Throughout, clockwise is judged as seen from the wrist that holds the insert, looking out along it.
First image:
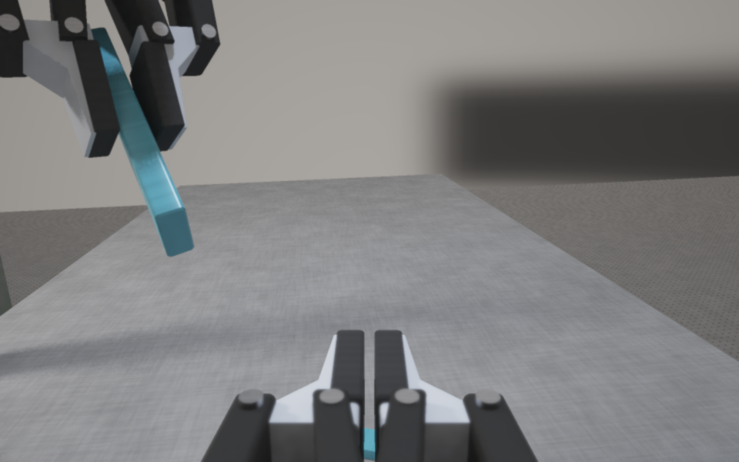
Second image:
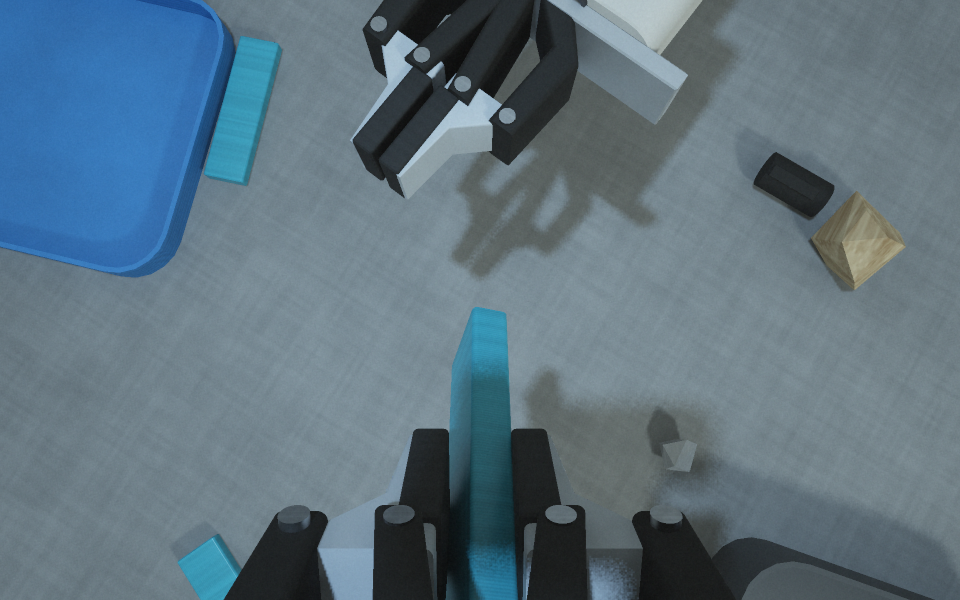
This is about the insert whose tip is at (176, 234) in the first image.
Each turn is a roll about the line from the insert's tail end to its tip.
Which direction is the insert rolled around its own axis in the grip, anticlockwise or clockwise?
clockwise
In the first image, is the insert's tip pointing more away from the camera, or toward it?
toward
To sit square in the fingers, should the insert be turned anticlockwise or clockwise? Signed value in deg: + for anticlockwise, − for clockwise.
15
